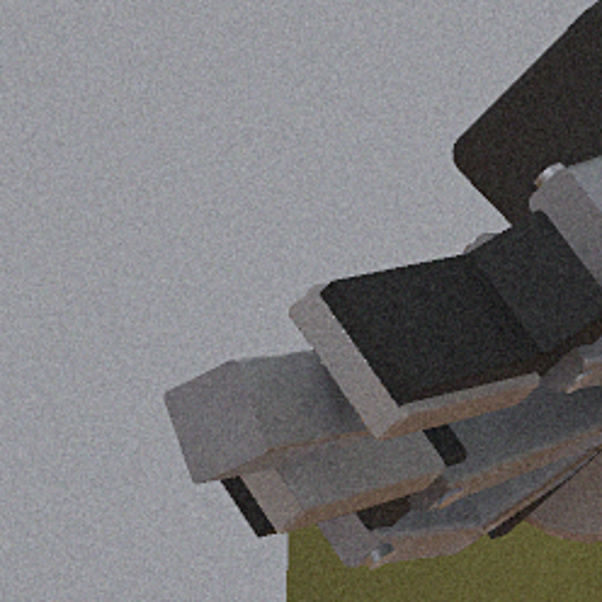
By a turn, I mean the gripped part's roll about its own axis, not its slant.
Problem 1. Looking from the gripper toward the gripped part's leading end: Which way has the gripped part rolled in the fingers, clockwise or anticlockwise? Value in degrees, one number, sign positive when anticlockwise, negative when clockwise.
+16
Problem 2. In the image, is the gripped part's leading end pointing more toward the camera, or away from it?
toward
